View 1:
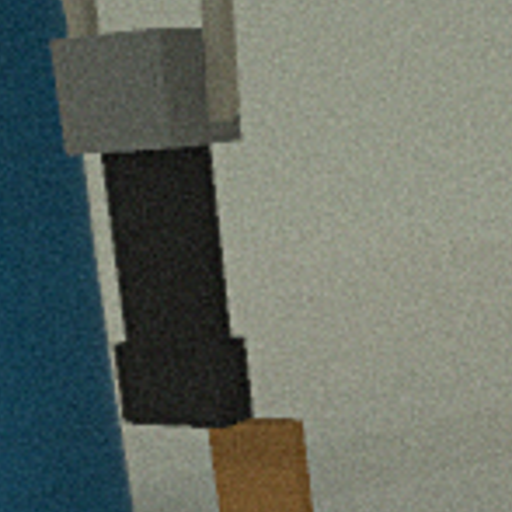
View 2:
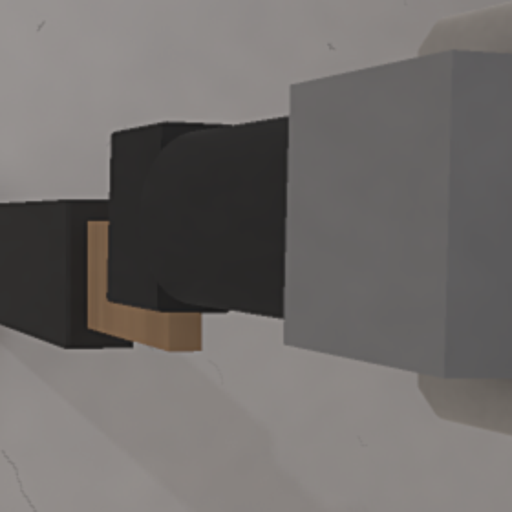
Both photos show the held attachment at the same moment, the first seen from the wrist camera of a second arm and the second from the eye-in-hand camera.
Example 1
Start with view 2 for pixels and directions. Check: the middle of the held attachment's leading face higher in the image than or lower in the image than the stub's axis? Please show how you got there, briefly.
Leading end at (141,217), stub at (185,286)
Gap along the axis ≈ 1.7 mm
Pushed straight on, it lands at (136,217)
Its miss has a component of 64.8 px up in the image
Scale that way ≈ 7.47 px/mm
Offset = 64.8 / 7.47 = 8.7 mm
Answer: higher

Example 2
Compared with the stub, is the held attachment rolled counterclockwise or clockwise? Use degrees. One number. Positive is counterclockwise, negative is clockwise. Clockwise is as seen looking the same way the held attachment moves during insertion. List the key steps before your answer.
Across its leading end, its midline runs from (139,302) to (143,132)
Matched to the stub, that would run from (141,302) to (141,132)
So it's rolled about 2° clockwise
Answer: -2

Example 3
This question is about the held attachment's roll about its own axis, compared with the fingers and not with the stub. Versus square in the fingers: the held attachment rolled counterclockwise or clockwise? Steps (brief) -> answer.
Across its leading end, its midline runs from (139,302) to (143,132)
Square in the fingers, that would run from (141,302) to (141,132)
So it's rolled about 2° clockwise
Answer: clockwise

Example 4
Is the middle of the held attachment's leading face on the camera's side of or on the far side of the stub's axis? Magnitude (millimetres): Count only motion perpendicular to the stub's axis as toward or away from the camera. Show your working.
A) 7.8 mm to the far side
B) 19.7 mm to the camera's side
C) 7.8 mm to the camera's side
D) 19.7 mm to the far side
View 2: leading end at (141,217), stub at (185,286)
View 1: leading end at (188,420), stub at (254,420)
Let g be the gap along the axis, d the offset away from view 2's camera, and s the offset downward in view 2
s ≈ -8.7 mm
In view 2 it looks -6.7 mm out along the axis: 0.45 g + 0.89 d + 0.06 s = -6.7
In view 1 it looks 1.4 mm out along the axis: 0.97 g + 0.19 d - 0.15 s = 1.4
Solving: g = 1.6 mm, d = -7.8 mm
Answer: C

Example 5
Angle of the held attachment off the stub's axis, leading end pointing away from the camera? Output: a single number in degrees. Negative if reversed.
-2

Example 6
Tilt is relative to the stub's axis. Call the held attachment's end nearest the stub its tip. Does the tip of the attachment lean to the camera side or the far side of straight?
It leans to the camera side, by 2°.
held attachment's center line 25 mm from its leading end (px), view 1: (171,278)
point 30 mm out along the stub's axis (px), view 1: (232,252)
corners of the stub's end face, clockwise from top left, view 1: (206,422), (220,415), (302,419), (289,426)
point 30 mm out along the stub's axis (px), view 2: (318,305)
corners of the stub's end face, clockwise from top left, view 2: (169,221), (201,221), (201,351), (169,352)
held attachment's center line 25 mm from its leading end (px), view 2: (247,217)
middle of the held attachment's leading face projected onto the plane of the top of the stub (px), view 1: (189,429)
